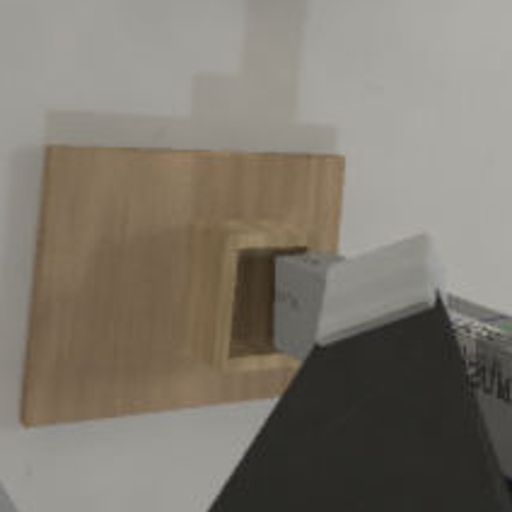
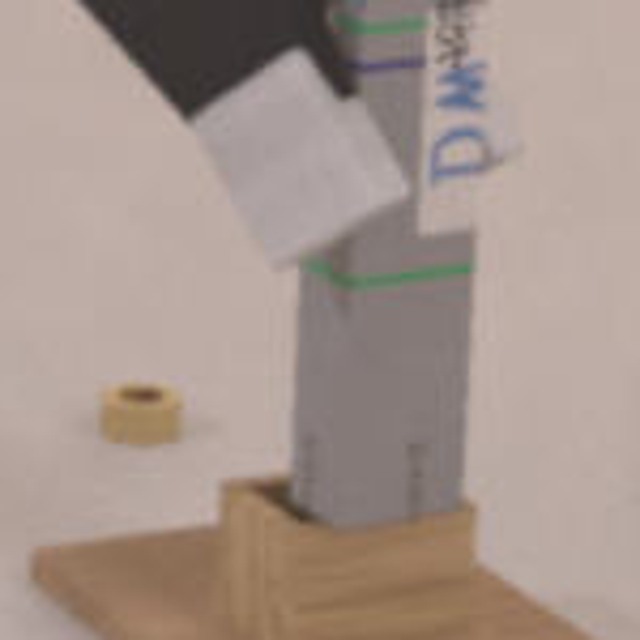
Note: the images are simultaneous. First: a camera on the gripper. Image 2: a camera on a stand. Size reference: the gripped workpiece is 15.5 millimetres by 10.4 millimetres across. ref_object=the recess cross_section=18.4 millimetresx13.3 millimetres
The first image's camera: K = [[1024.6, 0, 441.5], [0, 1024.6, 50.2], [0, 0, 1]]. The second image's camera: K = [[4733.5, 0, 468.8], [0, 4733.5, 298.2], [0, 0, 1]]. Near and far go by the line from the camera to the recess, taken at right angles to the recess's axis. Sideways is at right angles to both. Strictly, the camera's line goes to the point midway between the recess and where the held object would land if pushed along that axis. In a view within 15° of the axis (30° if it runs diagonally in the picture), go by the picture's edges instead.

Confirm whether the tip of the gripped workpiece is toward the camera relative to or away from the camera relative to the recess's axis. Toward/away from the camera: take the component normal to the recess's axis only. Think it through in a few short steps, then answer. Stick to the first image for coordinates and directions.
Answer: The first image: tip at (299, 297), recess at (269, 301)
The second image: tip at (375, 510), recess at (348, 495)
Let g be the gap along the axis, d the offset away from the first image's camera, and s the offset downward in the first image
s ≈ -2.6 mm
In the first image it looks 4.5 mm out along the axis: 0.5 g + 0.87 d + 0.01 s = 4.5
In the second image it looks -1.5 mm out along the axis: 0.94 g - 0.33 d - 0.02 s = -1.5
Solving: g = 0.1 mm, d = 5.1 mm
So: Away
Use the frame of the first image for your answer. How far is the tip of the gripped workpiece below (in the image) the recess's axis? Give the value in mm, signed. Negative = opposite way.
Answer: -2.6
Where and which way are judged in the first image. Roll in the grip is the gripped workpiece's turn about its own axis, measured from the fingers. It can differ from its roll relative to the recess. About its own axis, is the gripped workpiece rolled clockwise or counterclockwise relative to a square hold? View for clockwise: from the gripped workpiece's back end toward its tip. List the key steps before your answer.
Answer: Across its tip, its midline runs from (298, 337) to (300, 258)
Square in the fingers, that would run from (315, 330) to (283, 264)
So it's rolled about 27° clockwise
So: Clockwise
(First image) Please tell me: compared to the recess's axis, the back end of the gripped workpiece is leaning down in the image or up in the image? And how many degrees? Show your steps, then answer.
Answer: Tip at (299, 297)
50 mm back along its center line: (475, 376)
If it were straight, that would be at (475, 376)
The difference has a component of 0.0 px up in the image
At about 7.67 px/mm, that's 0.0 / 7.67 = 0.0 mm
Its back end leans asin(0.0 / 50) = 0° that way
So: 0°
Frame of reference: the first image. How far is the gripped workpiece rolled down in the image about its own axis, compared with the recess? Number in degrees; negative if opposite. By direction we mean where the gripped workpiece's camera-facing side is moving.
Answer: 5
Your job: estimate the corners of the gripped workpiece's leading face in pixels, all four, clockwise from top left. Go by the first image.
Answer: (277, 260), (322, 255), (320, 333), (276, 341)
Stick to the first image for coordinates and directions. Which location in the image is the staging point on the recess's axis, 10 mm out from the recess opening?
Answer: (296, 314)
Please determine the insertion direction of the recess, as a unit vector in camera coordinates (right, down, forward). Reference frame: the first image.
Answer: [-0.59, -0.02, 0.81]
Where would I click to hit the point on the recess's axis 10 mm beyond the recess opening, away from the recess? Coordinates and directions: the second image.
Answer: (352, 408)
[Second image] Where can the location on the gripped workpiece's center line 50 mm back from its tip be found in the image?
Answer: (396, 59)
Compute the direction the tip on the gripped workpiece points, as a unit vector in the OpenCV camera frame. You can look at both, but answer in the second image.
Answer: [-0.05, 0.96, 0.29]
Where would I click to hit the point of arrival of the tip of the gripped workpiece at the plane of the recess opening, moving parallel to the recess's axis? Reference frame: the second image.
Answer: (375, 511)
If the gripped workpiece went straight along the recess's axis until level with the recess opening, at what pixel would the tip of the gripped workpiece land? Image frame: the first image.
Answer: (299, 297)
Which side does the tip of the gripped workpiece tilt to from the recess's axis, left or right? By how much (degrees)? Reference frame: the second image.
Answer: 0°
